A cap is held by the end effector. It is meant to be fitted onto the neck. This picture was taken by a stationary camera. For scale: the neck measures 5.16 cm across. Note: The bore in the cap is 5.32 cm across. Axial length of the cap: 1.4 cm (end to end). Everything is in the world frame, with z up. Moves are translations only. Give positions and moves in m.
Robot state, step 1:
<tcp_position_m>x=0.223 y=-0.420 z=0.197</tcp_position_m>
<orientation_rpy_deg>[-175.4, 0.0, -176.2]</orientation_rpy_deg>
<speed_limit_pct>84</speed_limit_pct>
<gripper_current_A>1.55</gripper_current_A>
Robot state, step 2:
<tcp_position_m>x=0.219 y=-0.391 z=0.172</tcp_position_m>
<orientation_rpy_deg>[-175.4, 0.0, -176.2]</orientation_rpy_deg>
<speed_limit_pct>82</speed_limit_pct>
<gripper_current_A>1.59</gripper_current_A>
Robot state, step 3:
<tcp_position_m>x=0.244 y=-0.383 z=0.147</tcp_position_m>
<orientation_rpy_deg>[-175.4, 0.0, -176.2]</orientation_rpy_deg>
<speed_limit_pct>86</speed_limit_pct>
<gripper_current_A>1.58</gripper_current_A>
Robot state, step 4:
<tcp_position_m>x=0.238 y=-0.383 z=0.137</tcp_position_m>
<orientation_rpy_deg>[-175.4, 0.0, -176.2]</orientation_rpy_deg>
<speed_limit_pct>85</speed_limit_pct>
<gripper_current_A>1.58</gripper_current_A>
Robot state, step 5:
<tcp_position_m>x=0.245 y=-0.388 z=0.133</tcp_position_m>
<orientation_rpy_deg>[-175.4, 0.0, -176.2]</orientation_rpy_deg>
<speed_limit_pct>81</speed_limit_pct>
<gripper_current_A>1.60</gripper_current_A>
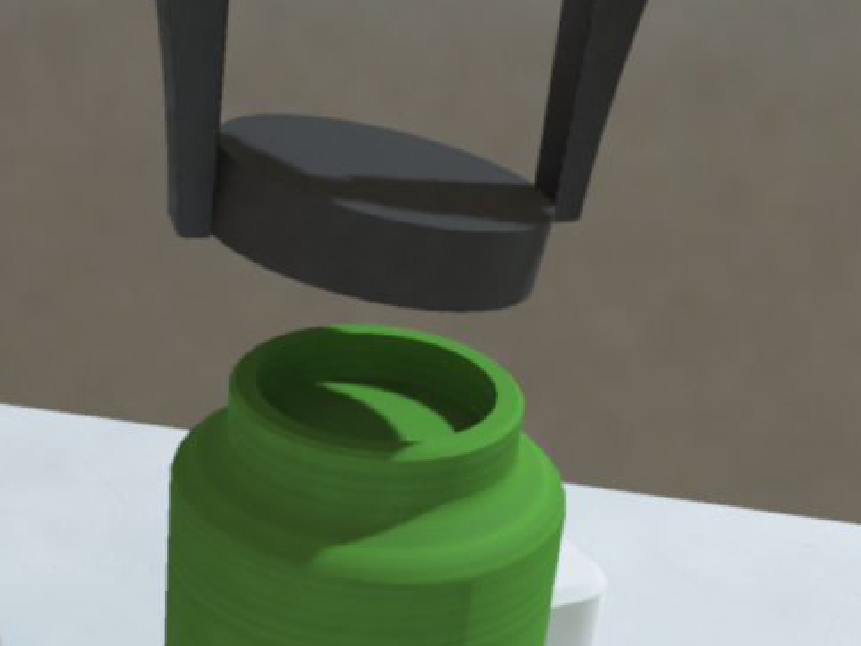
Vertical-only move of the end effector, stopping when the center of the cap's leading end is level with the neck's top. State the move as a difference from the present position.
x=0.000 y=0.000 z=-0.024
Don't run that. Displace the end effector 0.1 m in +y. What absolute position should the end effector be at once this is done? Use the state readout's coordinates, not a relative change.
x=0.245 y=-0.288 z=0.133
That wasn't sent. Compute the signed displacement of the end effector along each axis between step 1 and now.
x=0.022 y=0.032 z=-0.064
